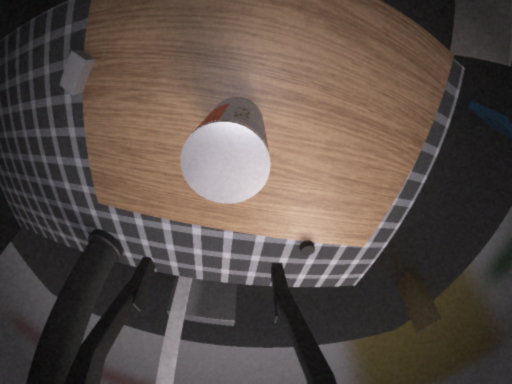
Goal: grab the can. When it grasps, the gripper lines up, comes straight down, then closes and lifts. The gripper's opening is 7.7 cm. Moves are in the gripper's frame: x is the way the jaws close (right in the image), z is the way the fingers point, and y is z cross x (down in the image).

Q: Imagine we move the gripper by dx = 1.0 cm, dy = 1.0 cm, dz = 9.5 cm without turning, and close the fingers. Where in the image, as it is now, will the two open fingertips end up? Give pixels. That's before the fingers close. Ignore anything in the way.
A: [198, 194] and [274, 194]

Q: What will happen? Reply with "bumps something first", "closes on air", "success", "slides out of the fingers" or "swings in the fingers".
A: closes on air
